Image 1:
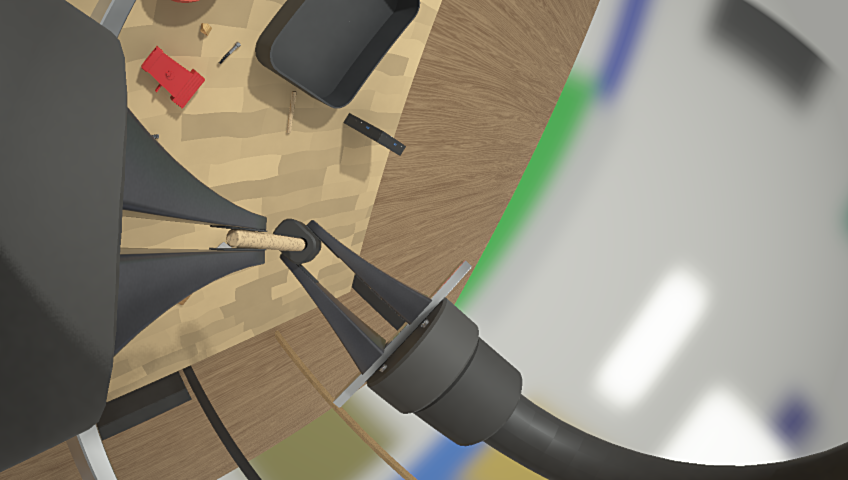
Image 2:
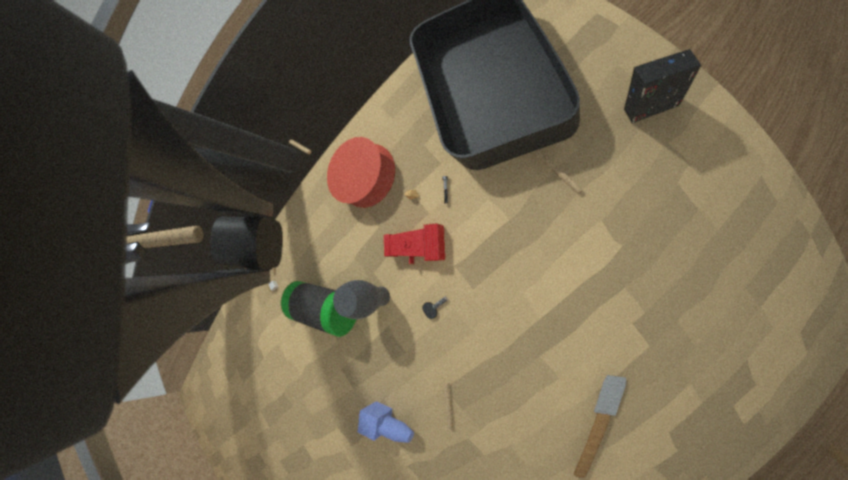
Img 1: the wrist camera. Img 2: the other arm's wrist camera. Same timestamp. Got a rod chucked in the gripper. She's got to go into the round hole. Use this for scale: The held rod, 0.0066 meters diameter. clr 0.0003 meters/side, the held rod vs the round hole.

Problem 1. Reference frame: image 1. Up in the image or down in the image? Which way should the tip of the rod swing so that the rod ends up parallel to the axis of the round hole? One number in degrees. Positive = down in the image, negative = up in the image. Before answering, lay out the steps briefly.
Tip at [299, 244]
50 mm back along its center line: [249, 239]
If it were straight, that would be at [270, 244]
The difference has a component of 4.4 px up in the image
At about 2.67 px/mm, that's 4.4 / 2.67 = 1.6 mm
Its back end leans asin(1.6 / 50) = 2° that way, so its tip points down in the image
Answer: -2

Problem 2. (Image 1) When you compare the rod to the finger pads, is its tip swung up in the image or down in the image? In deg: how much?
Down, 2°

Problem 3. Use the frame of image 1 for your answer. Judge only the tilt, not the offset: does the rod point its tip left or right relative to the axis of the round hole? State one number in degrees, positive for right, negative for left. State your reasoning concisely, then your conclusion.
Tip at [299, 244]
50 mm back along its center line: [249, 239]
If it were straight, that would be at [270, 244]
The difference has a component of 21.5 px left
At about 2.4 px/mm, that's 21.5 / 2.4 = 9.0 mm
Its back end leans asin(9.0 / 50) = 10° that way, so its tip points right
Answer: +10

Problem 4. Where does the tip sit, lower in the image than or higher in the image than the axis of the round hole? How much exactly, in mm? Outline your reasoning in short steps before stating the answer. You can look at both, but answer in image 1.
Tip at [299, 244], round hole at [301, 243]
Gap along the axis ≈ 10.5 mm
Pushed straight in, it lands at [303, 245]
Its miss has a component of 1.1 px down in the image
Scale that way ≈ 1.8 px/mm
Offset = 1.1 / 1.8 = 0.6 mm
Answer: Lower, 0.6 mm
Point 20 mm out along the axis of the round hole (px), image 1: [293, 243]
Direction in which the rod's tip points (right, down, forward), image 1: [0.01, 0.05, 1.00]
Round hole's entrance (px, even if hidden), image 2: [220, 235]
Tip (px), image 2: [199, 234]
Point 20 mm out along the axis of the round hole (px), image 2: [184, 234]
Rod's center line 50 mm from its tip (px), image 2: [136, 242]
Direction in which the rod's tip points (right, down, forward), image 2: [0.99, -0.07, -0.09]
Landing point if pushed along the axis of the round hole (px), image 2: [218, 234]
